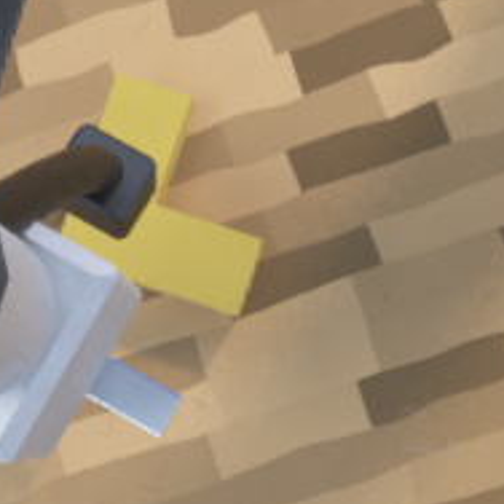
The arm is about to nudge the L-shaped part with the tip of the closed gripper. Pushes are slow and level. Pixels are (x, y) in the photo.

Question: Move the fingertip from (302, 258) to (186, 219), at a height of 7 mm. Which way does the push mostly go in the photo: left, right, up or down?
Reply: left

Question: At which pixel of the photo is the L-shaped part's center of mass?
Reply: (152, 209)

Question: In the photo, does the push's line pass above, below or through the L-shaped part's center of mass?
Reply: Through it

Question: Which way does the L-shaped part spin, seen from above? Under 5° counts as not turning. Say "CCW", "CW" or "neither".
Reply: neither
